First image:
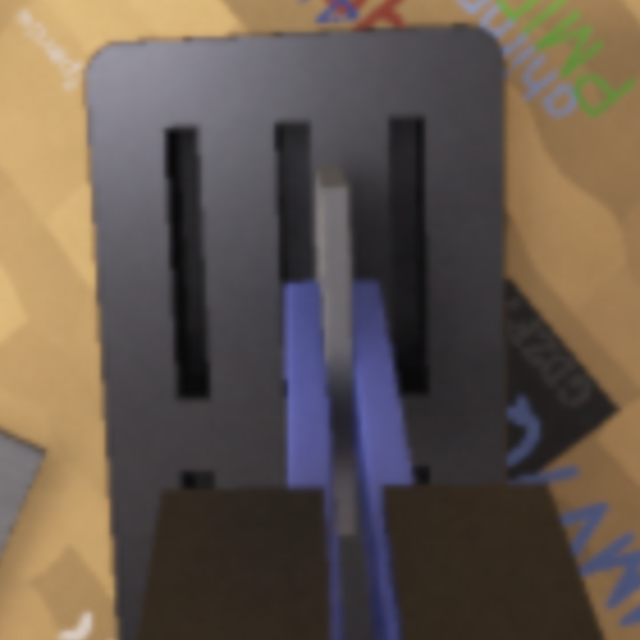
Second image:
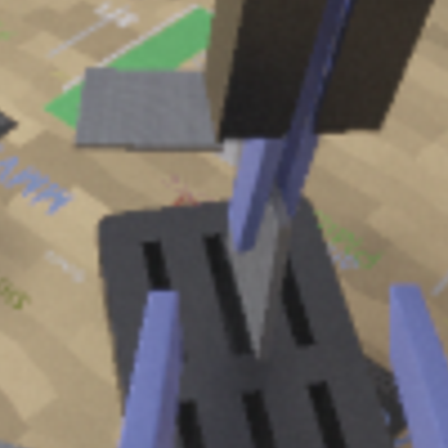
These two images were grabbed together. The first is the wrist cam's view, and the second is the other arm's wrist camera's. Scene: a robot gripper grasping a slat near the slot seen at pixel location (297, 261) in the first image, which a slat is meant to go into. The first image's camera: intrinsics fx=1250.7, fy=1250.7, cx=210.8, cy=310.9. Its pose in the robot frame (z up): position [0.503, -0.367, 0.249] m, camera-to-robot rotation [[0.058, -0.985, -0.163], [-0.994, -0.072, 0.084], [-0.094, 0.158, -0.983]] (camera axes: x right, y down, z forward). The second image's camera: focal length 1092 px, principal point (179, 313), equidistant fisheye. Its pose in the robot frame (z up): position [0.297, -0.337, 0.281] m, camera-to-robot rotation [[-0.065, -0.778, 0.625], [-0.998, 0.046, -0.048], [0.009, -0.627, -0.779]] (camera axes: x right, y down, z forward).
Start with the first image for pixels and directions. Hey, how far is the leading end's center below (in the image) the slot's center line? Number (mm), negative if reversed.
4.9

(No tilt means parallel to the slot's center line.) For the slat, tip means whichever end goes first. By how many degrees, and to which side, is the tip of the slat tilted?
2° to the left

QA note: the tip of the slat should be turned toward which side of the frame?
Right
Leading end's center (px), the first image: (328, 296)
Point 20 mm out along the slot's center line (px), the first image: (293, 279)
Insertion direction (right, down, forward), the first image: [0.09, -0.16, 0.98]
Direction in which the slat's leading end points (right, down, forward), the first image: [0.07, -0.17, 0.98]
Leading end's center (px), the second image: (247, 298)
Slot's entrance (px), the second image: (225, 291)
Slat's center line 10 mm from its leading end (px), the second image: (250, 274)
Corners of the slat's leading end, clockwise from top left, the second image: (226, 243), (237, 242), (268, 359), (256, 361)
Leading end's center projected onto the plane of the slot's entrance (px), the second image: (246, 304)
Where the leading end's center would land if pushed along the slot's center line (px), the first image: (328, 294)

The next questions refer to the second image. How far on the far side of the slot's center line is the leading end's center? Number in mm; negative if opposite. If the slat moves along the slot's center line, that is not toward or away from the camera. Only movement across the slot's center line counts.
-3.8

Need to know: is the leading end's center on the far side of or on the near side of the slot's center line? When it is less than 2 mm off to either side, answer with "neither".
Near side
